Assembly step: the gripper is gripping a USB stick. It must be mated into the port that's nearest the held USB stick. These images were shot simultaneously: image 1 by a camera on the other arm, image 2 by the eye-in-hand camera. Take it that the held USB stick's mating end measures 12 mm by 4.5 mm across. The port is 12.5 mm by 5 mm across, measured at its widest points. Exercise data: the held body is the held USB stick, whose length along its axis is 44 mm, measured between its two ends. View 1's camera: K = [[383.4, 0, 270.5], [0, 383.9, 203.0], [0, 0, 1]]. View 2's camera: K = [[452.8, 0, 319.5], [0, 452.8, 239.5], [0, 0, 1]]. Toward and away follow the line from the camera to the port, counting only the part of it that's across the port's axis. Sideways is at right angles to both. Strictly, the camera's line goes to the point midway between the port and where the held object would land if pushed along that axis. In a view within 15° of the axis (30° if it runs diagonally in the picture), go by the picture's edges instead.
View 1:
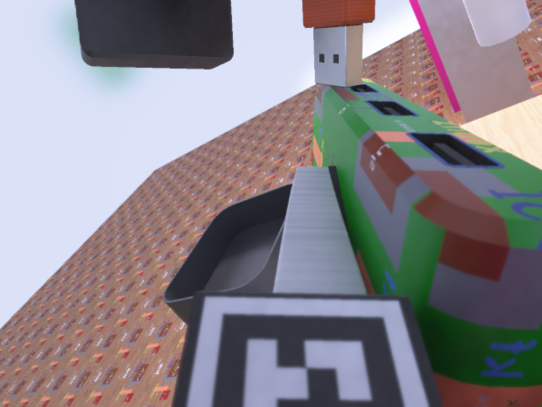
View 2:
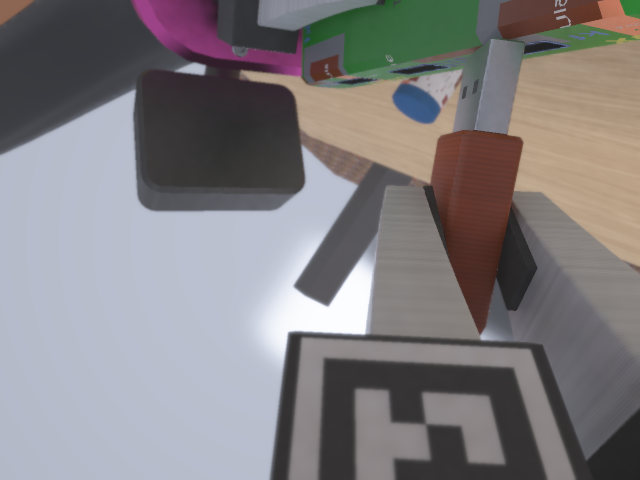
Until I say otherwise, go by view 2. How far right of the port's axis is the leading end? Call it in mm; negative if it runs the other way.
-3.4
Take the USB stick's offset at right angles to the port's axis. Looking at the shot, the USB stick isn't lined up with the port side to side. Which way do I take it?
Right
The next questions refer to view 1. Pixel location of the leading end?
(337, 84)
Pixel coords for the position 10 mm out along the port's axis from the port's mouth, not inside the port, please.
(365, 39)
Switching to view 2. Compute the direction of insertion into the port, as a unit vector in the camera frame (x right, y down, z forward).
[0.04, -0.98, -0.22]
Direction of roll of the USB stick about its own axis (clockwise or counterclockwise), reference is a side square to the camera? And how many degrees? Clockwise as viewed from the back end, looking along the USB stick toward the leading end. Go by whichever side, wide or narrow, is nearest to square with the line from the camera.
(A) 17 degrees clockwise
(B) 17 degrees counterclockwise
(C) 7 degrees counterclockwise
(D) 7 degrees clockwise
A
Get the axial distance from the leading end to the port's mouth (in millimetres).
0.6 mm
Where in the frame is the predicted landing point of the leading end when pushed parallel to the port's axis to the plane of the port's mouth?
(493, 45)
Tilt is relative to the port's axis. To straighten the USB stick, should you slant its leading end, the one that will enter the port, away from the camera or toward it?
toward
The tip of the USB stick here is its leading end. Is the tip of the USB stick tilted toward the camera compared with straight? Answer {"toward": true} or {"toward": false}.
{"toward": false}
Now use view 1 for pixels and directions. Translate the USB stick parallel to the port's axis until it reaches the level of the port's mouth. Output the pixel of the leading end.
(337, 87)
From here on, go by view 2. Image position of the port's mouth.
(518, 50)
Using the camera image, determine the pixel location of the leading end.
(493, 50)
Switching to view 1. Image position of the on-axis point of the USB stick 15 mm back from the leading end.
(336, 9)
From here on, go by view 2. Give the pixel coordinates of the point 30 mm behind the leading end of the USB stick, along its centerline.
(454, 256)
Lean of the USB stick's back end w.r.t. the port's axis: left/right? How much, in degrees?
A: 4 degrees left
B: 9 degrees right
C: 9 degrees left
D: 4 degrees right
A
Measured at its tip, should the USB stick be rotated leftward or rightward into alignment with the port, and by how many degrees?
Leftward, 4°
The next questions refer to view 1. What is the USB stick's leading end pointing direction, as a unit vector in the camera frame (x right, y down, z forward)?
[0.08, 0.91, 0.41]
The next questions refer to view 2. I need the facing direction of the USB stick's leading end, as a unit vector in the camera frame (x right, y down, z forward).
[0.13, -0.98, -0.17]
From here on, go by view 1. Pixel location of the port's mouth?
(360, 87)
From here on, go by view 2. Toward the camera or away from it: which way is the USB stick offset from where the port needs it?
Toward
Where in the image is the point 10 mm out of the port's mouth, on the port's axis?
(509, 121)
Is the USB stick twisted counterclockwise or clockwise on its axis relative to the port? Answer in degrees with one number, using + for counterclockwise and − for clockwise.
27
